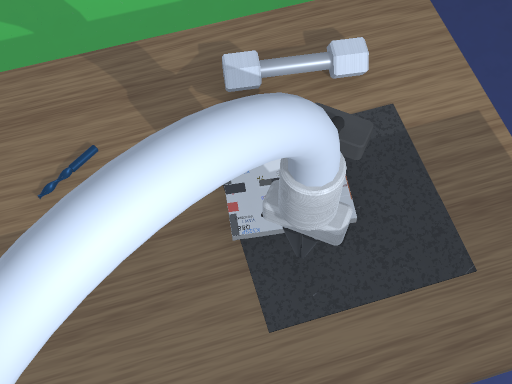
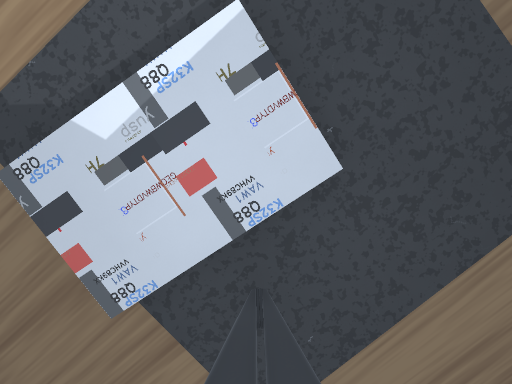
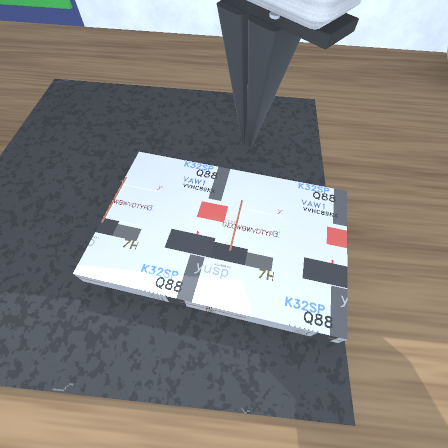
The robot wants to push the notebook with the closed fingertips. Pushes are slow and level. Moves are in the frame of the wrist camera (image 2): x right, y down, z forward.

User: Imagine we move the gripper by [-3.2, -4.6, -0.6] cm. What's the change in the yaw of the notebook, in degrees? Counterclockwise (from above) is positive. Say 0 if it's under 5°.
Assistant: 0

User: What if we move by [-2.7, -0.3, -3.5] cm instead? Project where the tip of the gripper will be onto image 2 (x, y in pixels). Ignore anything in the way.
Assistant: [200, 315]
